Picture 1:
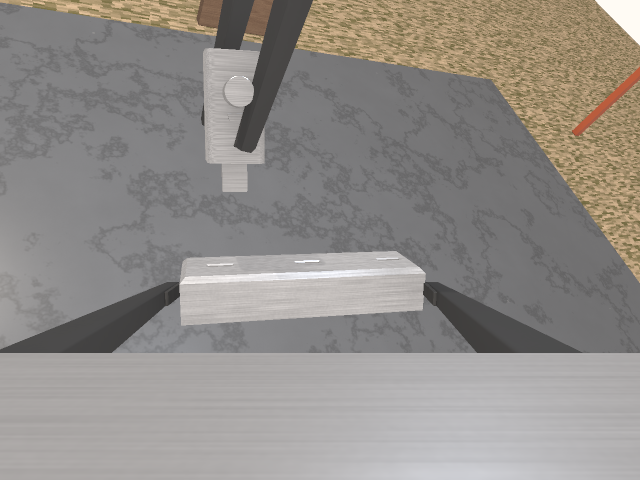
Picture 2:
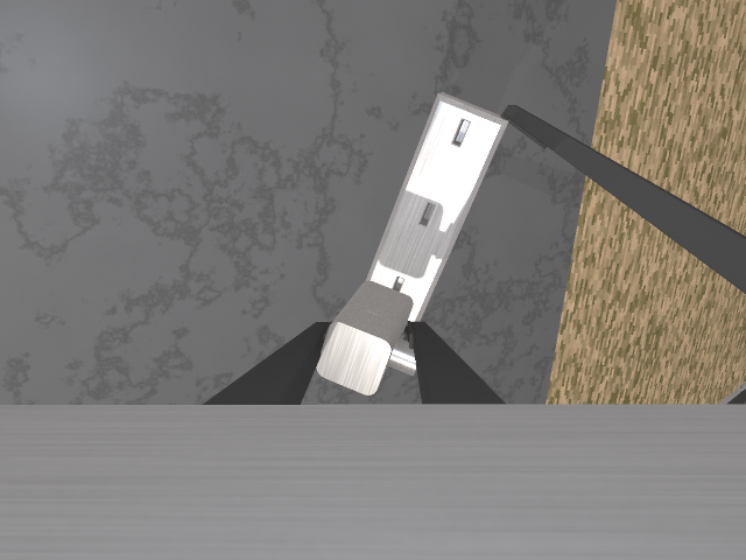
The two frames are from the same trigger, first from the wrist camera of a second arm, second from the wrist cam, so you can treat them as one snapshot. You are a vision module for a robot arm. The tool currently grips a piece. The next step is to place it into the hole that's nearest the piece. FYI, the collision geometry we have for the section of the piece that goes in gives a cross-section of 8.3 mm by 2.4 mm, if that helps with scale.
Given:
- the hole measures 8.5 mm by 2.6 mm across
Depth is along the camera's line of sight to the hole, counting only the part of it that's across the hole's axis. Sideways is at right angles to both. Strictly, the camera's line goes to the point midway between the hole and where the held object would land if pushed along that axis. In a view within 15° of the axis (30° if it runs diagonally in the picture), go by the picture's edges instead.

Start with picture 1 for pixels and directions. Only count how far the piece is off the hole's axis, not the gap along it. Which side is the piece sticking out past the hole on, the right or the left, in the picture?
right
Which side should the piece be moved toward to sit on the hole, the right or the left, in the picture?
left
